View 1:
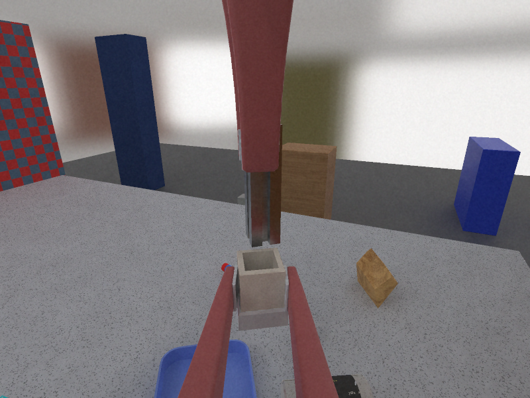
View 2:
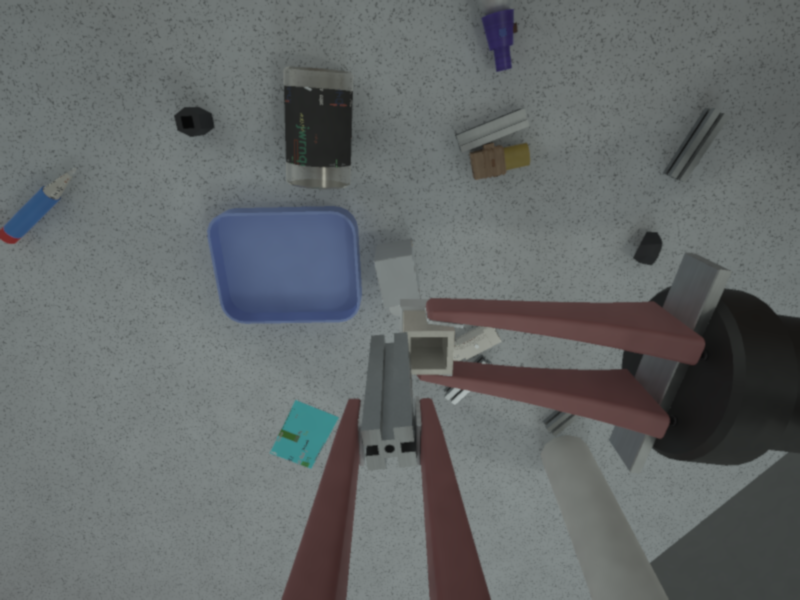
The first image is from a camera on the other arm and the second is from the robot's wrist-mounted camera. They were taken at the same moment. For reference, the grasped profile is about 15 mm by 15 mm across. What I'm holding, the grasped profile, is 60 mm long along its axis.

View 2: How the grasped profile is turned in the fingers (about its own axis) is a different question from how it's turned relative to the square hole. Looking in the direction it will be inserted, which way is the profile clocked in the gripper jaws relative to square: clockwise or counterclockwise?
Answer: Counterclockwise

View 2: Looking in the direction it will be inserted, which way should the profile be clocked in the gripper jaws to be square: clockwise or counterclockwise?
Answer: Clockwise

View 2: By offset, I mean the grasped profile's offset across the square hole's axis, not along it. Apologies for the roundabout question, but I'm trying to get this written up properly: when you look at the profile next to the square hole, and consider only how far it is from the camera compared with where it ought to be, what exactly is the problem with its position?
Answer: It's too close to the camera

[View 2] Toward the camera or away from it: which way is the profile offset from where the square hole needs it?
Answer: Toward

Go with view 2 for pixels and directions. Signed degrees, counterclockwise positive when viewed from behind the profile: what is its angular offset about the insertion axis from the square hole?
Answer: +7

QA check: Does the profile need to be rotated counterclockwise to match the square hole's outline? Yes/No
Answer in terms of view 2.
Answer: No

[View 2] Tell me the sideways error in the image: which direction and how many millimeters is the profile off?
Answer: Left, 15.6 mm

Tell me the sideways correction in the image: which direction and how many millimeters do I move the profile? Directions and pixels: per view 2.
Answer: Right, 15.6 mm
